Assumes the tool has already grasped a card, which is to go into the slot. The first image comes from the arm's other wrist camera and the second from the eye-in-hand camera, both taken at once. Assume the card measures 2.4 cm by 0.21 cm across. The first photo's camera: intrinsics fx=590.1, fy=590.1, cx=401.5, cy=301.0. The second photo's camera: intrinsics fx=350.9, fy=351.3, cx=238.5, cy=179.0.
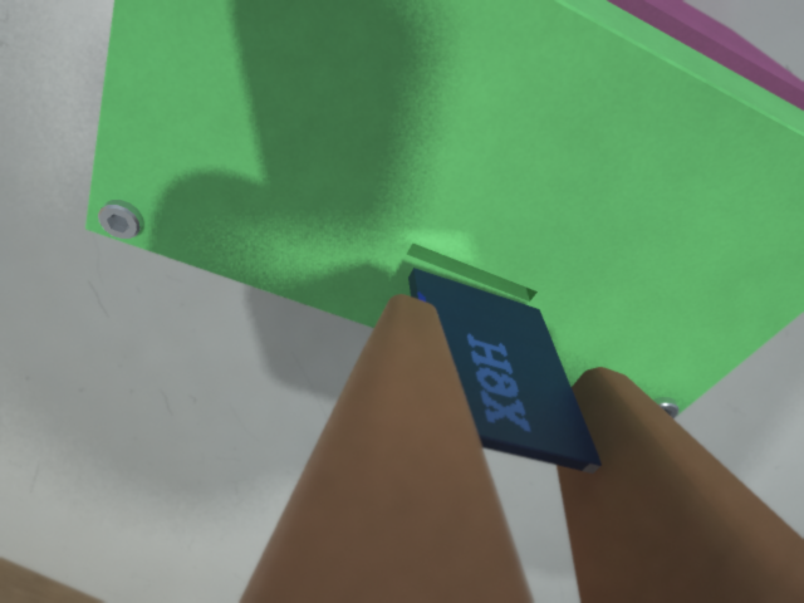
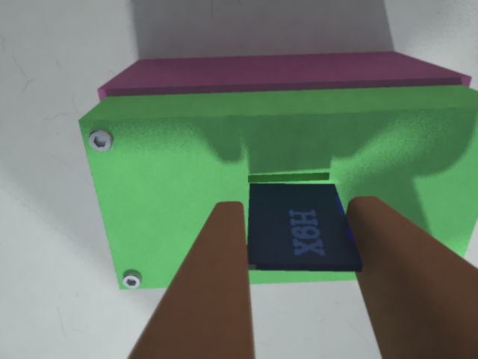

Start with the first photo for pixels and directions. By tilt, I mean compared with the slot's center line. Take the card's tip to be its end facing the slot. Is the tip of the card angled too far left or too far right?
Too far left
